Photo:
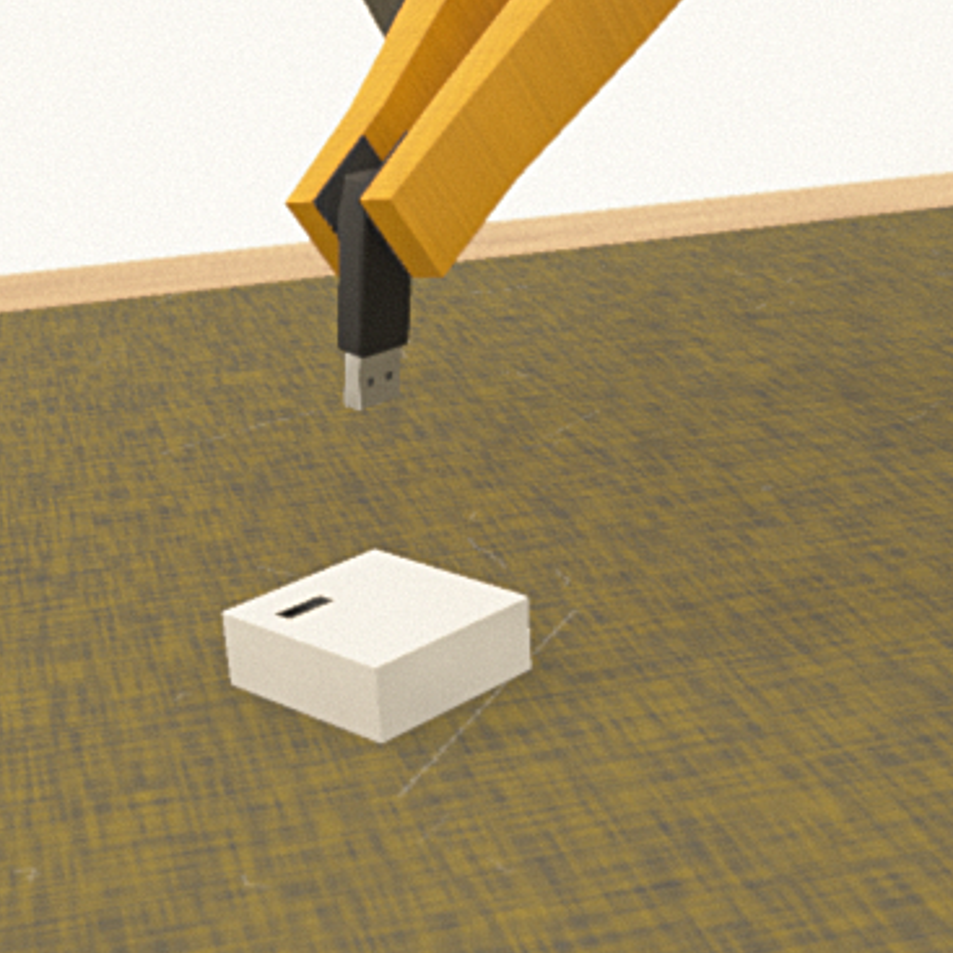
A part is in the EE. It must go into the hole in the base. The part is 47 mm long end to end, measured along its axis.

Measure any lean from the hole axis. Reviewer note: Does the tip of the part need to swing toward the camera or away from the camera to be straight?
The tip needs to swing 6° toward the camera.
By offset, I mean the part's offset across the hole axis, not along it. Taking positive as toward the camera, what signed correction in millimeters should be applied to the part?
+38 mm
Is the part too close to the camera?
No.
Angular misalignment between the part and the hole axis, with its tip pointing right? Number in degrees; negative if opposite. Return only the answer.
-6
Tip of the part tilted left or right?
Left
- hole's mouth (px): [304, 607]
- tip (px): [371, 401]
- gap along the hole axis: 29 mm
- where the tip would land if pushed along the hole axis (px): [382, 533]
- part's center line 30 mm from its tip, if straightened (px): [360, 256]
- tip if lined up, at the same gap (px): [290, 465]
